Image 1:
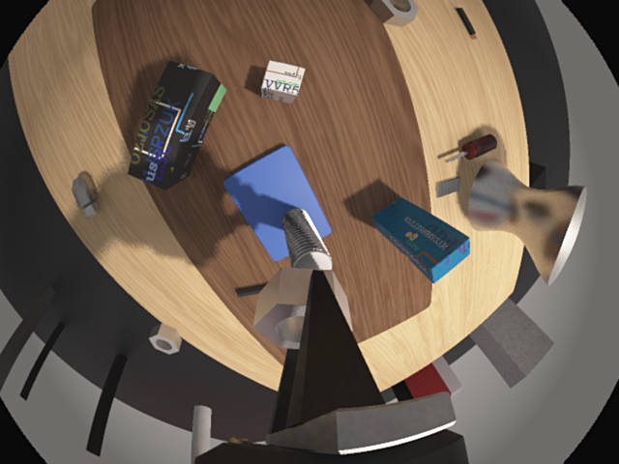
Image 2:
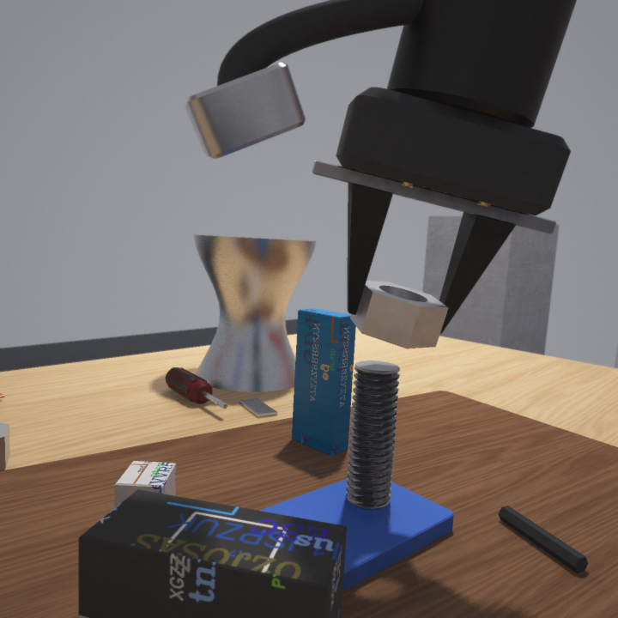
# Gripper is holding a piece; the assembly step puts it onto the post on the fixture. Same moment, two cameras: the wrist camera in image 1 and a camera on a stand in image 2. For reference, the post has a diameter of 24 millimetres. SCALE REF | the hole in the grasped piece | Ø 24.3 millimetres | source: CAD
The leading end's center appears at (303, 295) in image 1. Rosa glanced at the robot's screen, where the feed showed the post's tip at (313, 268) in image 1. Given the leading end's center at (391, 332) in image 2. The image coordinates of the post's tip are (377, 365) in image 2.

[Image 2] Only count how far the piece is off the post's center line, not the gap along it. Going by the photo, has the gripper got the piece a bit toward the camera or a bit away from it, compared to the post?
A bit toward the camera, 7.1 mm.
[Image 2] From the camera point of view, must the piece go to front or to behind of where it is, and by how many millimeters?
To behind, 7.1 mm
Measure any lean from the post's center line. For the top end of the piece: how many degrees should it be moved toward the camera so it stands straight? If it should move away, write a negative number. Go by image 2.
-6°
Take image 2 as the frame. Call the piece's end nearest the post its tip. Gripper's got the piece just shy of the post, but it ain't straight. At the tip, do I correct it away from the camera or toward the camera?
Toward
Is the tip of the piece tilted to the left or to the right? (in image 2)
The tip is tilted to the left.
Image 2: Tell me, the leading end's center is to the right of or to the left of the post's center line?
Right
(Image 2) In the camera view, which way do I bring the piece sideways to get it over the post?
To the left
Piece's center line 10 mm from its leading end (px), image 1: (303, 312)
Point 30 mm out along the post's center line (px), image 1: (326, 305)
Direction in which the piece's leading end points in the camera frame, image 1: [0.00, -0.56, 0.83]
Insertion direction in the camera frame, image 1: [-0.18, -0.42, 0.89]
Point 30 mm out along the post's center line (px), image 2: (381, 307)
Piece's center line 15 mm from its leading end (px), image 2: (400, 304)
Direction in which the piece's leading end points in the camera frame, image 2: [-0.24, 0.94, 0.25]
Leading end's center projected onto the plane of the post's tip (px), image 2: (388, 369)
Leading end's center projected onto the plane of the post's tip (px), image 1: (297, 274)
